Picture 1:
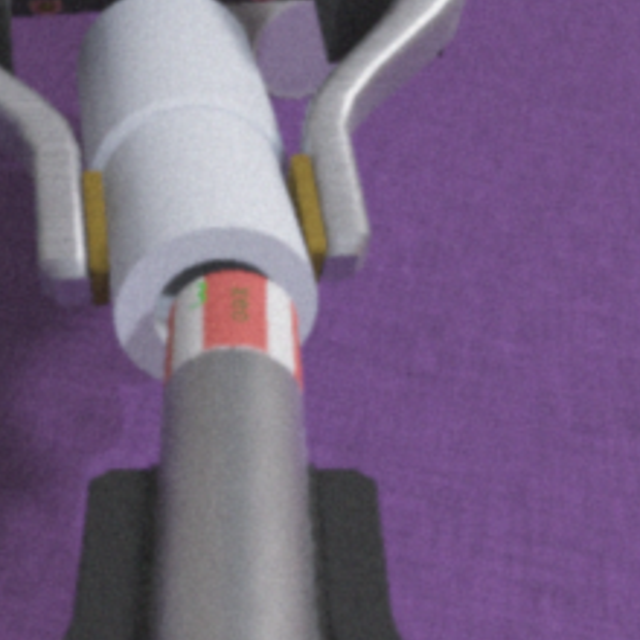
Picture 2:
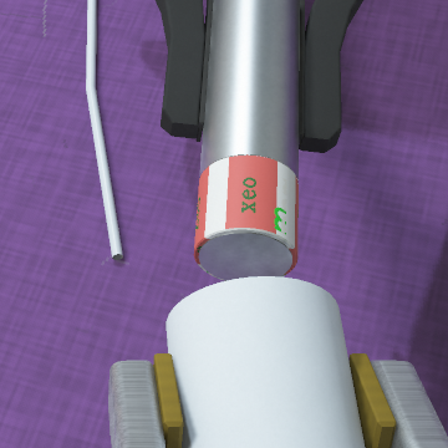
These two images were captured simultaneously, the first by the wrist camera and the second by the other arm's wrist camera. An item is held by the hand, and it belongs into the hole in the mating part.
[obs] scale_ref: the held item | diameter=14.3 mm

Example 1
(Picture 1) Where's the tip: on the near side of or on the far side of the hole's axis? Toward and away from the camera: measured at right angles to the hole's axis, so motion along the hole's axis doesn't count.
Near side
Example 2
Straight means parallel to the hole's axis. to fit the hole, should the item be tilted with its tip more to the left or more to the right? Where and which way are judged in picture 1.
left
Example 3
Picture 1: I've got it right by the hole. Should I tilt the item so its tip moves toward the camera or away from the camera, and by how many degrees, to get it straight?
Tip toward the camera, 2°
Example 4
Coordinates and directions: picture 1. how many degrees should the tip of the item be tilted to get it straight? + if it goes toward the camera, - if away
+2°
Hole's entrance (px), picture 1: (217, 310)
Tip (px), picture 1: (232, 322)
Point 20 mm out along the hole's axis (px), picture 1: (243, 429)
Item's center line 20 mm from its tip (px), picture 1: (232, 450)
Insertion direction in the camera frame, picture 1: [-0.14, -0.50, 0.85]
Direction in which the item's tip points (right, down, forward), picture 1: [0.00, -0.49, 0.87]
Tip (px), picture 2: (245, 259)
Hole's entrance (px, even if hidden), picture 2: (251, 321)
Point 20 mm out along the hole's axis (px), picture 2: (236, 203)
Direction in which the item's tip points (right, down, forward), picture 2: [-0.14, 0.81, -0.56]
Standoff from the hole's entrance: 8 mm
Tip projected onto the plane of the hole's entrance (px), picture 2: (251, 306)
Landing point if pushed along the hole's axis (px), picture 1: (223, 281)
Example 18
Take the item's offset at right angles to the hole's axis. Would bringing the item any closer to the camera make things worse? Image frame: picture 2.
Yes
